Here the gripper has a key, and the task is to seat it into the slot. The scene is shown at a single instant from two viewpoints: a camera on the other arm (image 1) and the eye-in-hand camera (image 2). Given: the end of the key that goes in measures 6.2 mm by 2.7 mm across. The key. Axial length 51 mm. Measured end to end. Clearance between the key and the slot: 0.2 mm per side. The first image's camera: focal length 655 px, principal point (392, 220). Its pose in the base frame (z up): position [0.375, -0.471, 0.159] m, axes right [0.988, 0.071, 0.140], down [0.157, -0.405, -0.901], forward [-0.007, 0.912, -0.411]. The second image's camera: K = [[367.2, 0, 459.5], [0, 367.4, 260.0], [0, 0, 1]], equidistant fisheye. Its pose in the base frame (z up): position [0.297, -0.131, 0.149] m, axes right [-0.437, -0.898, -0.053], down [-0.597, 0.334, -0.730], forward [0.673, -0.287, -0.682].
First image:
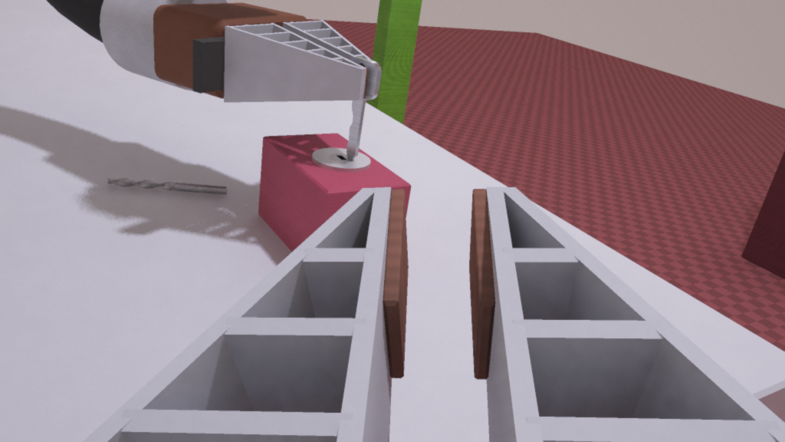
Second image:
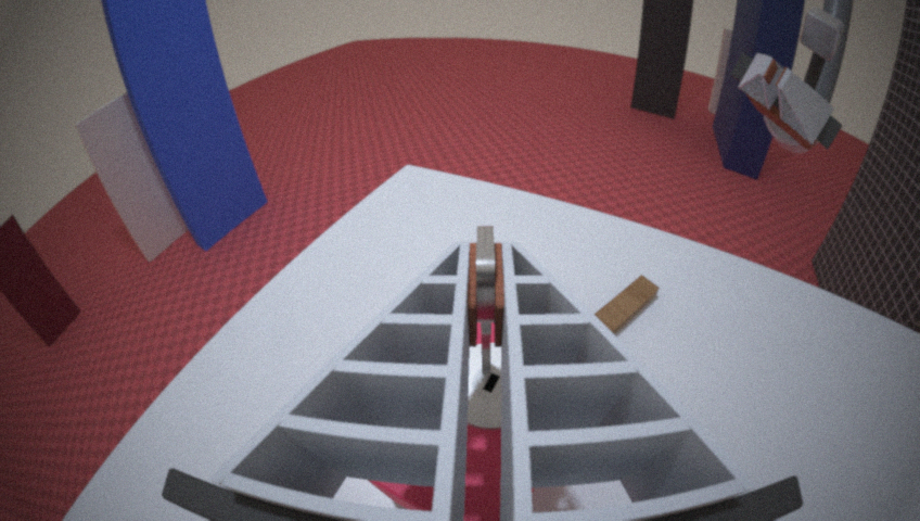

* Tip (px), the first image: (350, 159)
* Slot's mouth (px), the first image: (341, 157)
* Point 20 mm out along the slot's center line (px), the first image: (346, 119)
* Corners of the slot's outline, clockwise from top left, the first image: (335, 155), (341, 155), (347, 159), (341, 160)
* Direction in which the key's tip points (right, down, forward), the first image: [-0.16, 0.89, 0.42]
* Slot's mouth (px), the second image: (491, 382)
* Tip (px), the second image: (486, 370)
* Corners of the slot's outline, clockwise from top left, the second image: (491, 372), (500, 376), (491, 393), (482, 389)
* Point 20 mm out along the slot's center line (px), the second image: (492, 347)
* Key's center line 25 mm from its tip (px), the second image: (486, 319)
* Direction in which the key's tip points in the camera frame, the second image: [0.06, 0.75, 0.66]
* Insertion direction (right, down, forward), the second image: [0.05, 0.73, 0.68]
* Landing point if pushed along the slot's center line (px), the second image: (486, 370)
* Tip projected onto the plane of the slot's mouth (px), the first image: (350, 159)
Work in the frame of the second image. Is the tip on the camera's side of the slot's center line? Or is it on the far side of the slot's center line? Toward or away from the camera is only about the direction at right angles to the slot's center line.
Far side
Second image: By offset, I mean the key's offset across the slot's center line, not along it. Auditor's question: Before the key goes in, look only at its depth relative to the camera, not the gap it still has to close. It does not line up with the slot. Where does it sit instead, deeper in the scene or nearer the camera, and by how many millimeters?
Deeper in the scene, 4.4 mm
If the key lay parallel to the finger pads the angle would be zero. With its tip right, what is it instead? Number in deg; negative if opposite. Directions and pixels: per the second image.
0
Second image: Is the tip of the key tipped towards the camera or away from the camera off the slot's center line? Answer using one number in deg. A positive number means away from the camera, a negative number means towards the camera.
-1
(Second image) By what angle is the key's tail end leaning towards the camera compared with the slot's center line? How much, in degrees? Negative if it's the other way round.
-1
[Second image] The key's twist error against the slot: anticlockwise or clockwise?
The twist error is anticlockwise.
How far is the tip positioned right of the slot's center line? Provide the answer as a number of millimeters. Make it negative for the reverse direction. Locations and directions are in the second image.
-1.7
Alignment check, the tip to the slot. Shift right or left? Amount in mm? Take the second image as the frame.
1.7 mm right
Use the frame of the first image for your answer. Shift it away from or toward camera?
Away
